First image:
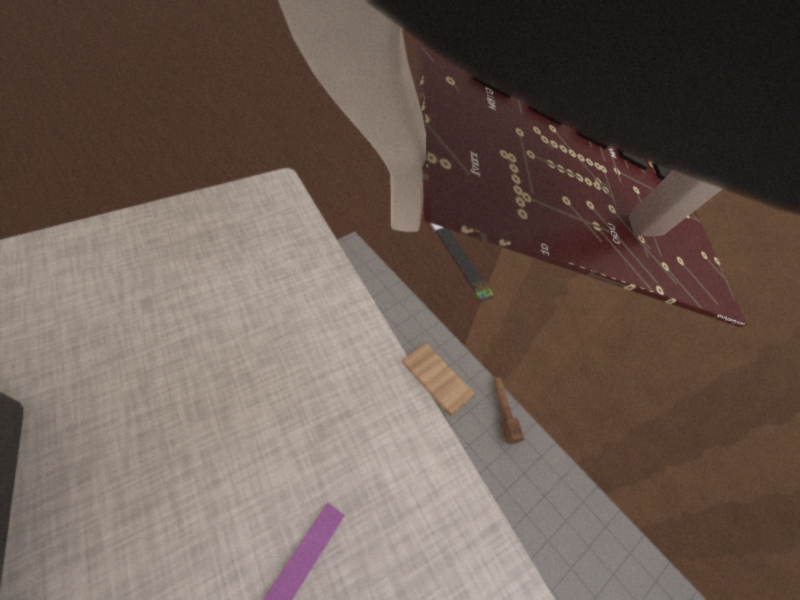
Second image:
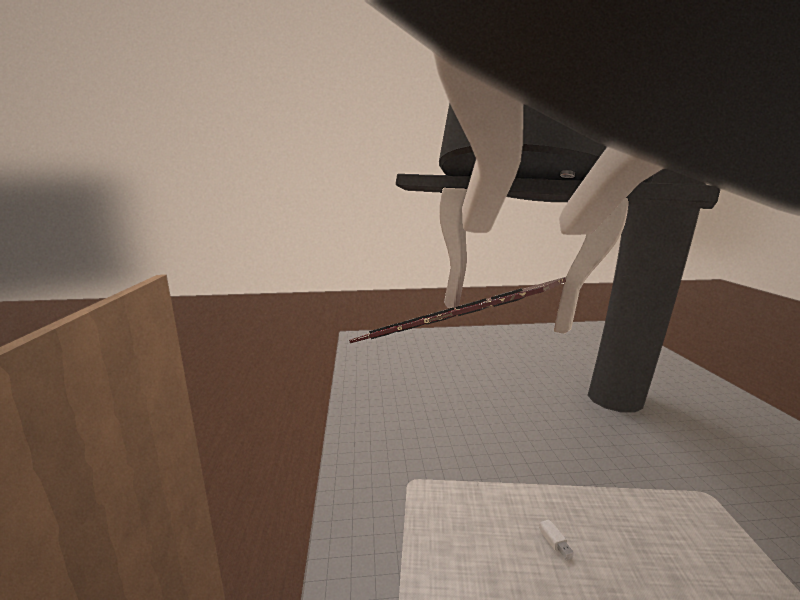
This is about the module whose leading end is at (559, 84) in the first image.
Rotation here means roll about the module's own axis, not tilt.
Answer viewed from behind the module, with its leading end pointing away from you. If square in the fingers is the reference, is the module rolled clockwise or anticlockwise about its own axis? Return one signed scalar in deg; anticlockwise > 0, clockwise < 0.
-26
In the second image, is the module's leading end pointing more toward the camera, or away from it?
Toward
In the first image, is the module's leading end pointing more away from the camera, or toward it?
Away
